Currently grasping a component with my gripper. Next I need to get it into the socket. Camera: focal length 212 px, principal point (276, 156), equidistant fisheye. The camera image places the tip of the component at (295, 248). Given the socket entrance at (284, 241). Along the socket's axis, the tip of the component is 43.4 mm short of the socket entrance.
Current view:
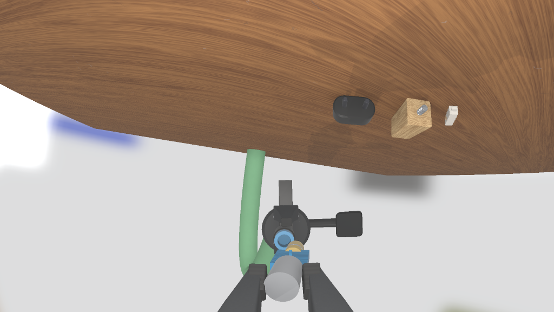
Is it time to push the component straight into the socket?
No. Tilt the component's tail end 9.6 degrees to the right and 6.9 degrees toward the top of the picture, pivoting on its leading end. Move the component 7.6 mm to the left and 2.7 mm toward the bottom of the picture. Then slide it straight in.
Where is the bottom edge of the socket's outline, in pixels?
(284, 247)
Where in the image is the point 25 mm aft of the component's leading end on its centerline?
(290, 262)
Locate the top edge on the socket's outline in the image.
(284, 234)
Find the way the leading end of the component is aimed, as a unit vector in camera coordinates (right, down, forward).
[0.20, 0.10, 0.98]
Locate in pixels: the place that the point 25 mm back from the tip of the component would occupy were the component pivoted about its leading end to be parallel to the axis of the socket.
(298, 257)
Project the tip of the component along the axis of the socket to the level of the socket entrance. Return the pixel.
(292, 237)
